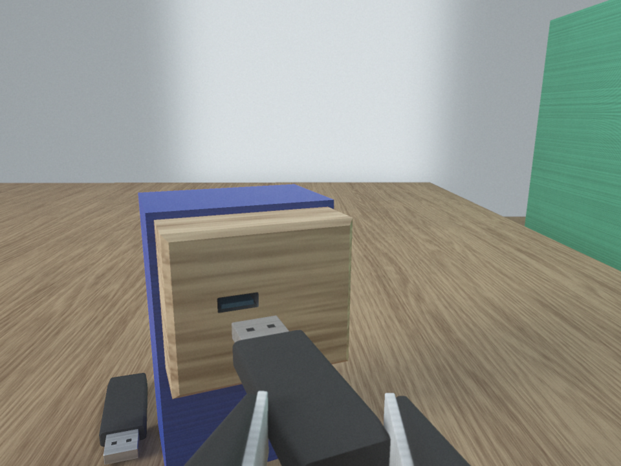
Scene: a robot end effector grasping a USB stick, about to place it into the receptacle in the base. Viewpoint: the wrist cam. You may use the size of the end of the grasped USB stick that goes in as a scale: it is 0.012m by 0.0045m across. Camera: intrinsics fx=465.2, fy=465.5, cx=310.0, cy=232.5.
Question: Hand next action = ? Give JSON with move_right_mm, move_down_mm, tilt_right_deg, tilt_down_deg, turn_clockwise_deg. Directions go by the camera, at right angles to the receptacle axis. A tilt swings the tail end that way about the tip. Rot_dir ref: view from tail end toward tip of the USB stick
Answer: {"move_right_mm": 0.0, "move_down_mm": 0.0, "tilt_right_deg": 0, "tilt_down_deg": 0, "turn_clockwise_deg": 0}
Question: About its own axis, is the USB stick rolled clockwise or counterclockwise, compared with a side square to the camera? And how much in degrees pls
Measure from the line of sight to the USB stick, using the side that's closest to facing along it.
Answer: clockwise, 29°
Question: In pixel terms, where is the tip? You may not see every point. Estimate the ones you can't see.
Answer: (254, 326)
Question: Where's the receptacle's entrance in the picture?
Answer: (238, 302)
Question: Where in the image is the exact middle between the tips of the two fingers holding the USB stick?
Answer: (325, 422)
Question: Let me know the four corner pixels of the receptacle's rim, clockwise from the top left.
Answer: (216, 297), (258, 291), (258, 306), (217, 313)
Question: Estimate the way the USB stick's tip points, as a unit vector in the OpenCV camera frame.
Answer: [-0.38, -0.23, 0.89]
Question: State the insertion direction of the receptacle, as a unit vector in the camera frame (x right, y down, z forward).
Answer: [-0.39, -0.23, 0.89]
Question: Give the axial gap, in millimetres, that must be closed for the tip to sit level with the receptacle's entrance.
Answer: 17.0 mm
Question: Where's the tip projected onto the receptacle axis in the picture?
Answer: (254, 326)
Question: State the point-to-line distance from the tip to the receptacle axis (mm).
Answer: 0.0 mm
